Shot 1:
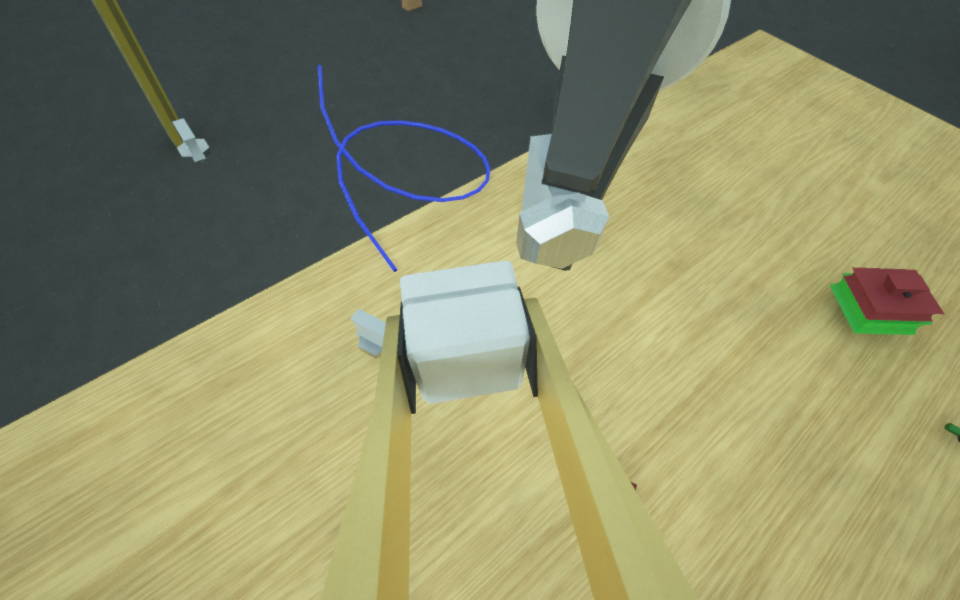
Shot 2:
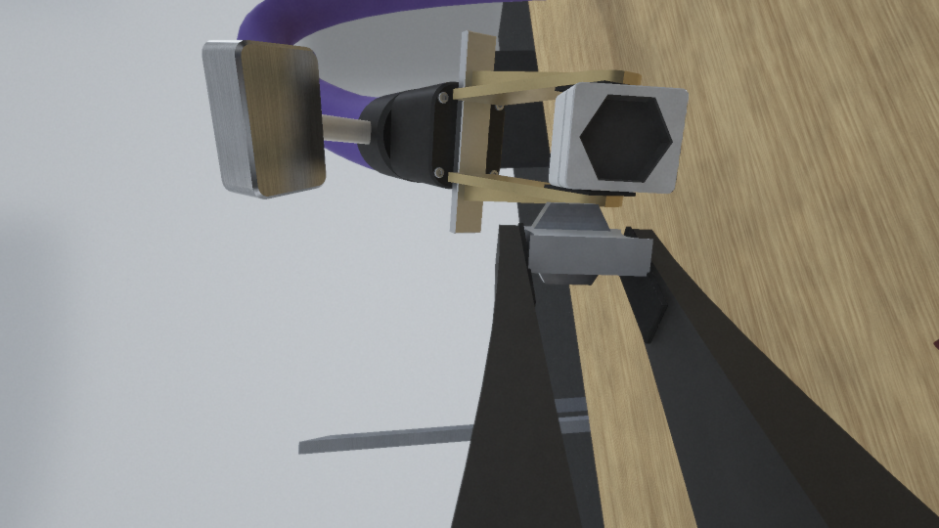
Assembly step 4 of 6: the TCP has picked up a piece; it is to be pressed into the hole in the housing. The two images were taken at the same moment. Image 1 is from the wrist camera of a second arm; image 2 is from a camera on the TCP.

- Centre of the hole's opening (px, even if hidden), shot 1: [459, 300]
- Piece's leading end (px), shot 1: [567, 249]
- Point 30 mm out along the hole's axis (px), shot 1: [445, 220]
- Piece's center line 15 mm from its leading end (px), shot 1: [552, 206]
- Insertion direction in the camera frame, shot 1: [0.17, 0.84, -0.51]
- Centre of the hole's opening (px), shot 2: [626, 139]
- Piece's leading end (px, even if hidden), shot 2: [563, 240]
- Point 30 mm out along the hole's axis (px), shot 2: [678, 131]
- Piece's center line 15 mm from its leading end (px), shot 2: [576, 248]
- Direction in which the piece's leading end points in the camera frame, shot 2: [-0.02, -0.18, 0.98]
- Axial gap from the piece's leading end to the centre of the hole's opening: 1.1 mm
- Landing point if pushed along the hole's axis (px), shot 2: [562, 239]
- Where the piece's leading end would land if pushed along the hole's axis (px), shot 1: [568, 252]
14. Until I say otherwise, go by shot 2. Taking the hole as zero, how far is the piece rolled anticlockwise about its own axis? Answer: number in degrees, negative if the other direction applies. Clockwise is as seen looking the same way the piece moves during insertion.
+1
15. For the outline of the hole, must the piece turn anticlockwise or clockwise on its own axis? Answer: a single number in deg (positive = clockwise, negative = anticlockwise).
+1
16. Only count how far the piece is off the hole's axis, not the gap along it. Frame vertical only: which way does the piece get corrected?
Toward the top
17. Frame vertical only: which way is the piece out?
Toward the bottom
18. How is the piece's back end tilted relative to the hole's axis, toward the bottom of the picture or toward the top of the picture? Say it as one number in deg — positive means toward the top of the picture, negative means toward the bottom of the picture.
+1
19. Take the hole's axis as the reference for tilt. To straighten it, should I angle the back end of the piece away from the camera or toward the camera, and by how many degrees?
Away from the camera, 2 degrees
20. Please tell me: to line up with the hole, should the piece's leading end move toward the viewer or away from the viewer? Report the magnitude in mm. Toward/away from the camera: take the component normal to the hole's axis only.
12.1 mm away
